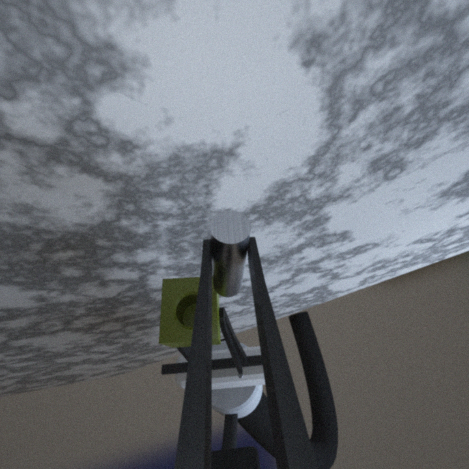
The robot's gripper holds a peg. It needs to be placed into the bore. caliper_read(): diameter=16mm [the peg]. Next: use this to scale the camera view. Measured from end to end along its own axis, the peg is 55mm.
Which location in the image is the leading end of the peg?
[227, 283]
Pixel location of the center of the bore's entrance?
[191, 309]
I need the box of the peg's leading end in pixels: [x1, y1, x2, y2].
[213, 270, 241, 297]
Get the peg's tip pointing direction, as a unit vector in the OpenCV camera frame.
[-0.04, 0.56, 0.83]
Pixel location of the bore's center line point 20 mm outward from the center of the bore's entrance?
[185, 301]
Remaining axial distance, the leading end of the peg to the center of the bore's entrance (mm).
Can't tell exactly from nearly end-on: probably 0 to 6 mm. A look from the side would settle it.
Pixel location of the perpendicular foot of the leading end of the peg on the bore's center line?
[191, 309]
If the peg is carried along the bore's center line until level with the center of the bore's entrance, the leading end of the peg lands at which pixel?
[227, 284]
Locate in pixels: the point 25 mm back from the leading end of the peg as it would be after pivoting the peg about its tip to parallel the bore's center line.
[226, 268]
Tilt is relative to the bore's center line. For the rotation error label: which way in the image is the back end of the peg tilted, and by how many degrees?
Right, 1.8°
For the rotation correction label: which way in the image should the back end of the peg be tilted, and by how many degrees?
Left, 1.8°
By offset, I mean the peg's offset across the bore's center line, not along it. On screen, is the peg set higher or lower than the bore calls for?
higher
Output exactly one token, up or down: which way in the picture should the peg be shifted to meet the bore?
down
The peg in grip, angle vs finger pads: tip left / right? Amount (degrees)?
2.3° left
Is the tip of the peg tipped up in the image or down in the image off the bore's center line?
down
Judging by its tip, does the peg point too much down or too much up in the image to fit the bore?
down
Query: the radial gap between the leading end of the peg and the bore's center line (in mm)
24
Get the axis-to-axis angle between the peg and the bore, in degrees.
7.6
